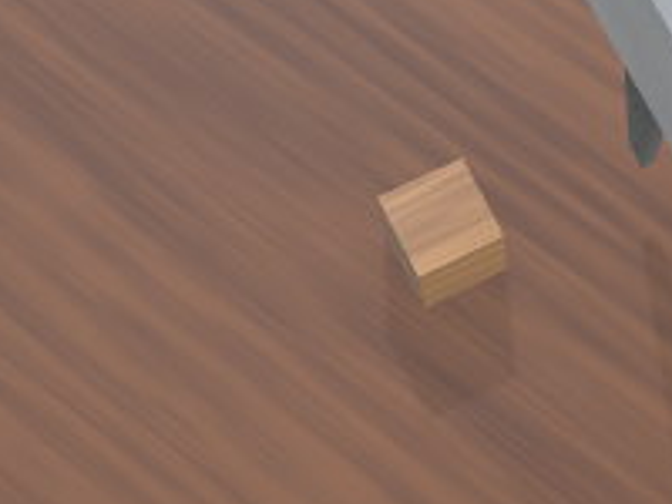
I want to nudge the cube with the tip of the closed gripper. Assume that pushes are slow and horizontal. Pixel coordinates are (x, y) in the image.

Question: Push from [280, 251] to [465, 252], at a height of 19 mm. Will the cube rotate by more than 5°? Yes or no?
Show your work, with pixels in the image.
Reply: In the image, it goes mostly right.
The center of mass is at [443, 233]. Projected to the push's height, it's at [441, 225].
The push's line passes below the center of mass.
Pushing right, below the center of mass, turns it counterclockwise.
Answer: Yes
